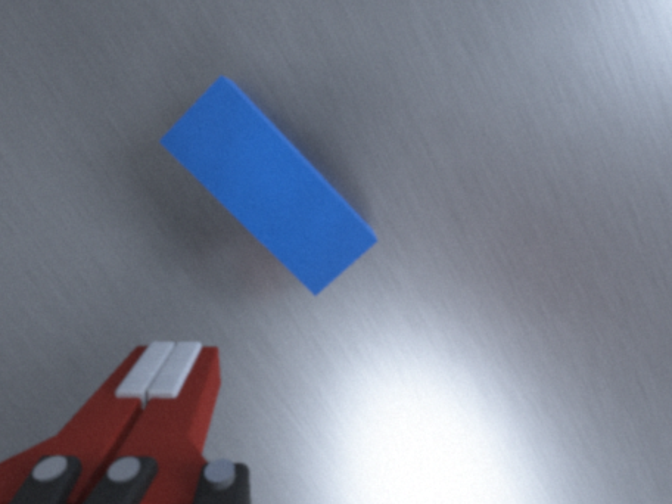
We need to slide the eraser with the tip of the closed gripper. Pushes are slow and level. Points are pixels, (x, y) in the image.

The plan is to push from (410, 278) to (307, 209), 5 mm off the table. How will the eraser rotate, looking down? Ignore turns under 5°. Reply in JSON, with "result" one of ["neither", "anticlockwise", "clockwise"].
{"result": "neither"}
